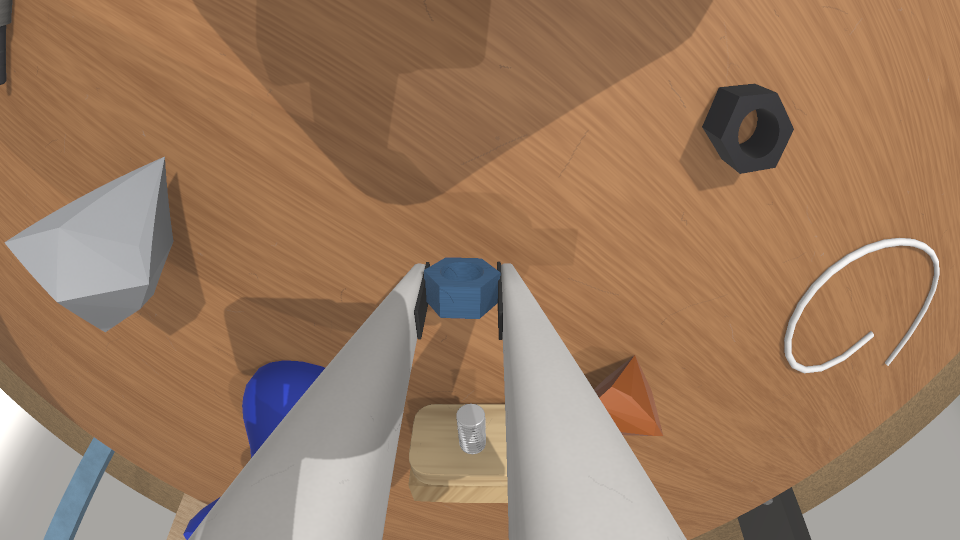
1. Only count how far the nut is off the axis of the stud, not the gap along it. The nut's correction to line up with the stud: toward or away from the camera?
Away
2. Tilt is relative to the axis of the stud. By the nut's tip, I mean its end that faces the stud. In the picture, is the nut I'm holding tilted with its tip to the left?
Yes
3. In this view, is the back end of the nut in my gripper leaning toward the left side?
No
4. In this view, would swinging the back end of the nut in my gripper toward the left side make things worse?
No
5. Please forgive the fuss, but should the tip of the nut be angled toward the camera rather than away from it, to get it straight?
No
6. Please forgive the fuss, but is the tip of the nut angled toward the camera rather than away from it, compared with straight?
Yes
